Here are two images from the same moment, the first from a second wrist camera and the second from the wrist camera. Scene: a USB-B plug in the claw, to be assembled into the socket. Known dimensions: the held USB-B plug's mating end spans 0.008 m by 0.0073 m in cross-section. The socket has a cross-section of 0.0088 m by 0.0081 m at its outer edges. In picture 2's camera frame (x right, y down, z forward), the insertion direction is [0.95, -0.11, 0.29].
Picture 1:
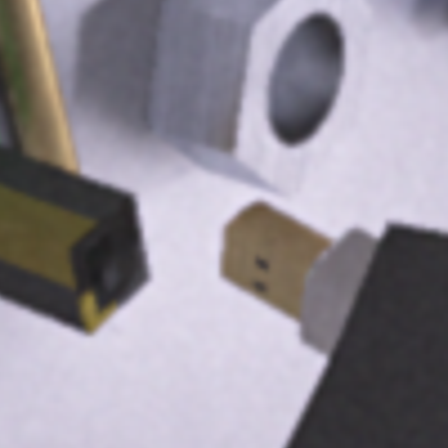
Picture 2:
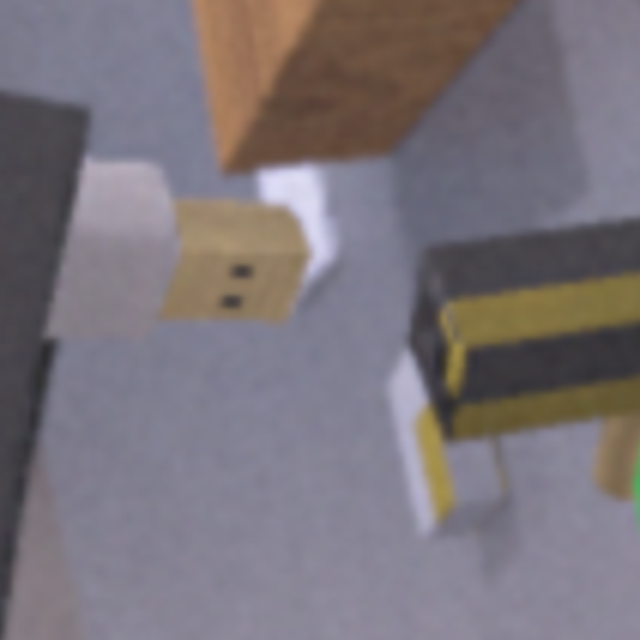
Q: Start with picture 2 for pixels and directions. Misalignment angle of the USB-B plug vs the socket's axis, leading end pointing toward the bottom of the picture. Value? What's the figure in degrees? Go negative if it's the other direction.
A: +8.6
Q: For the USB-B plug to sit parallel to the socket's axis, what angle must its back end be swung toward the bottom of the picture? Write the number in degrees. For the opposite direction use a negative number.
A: +8.6
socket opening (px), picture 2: [432, 346]
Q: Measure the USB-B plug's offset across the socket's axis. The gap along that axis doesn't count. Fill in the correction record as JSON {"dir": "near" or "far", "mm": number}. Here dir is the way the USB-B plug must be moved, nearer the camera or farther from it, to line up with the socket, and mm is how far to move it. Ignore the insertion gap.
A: {"dir": "near", "mm": 7}
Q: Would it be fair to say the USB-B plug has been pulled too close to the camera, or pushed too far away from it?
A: pushed
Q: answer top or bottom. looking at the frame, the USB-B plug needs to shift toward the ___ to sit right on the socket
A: bottom
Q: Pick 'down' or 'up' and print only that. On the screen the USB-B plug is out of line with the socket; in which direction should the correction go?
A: down
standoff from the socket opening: 9 mm
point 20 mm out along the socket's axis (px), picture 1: [257, 320]
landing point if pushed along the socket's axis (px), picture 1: [176, 211]
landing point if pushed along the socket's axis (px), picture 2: [395, 243]
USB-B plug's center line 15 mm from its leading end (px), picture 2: [119, 251]
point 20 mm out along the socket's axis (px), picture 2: [190, 381]
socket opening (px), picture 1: [113, 265]
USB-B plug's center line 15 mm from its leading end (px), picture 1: [348, 295]
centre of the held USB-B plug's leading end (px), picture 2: [291, 257]
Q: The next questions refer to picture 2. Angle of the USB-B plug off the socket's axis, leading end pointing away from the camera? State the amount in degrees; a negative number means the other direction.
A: +10.2
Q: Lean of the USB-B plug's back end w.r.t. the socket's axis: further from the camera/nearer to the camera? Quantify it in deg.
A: nearer, 10.2°
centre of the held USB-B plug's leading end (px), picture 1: [238, 233]
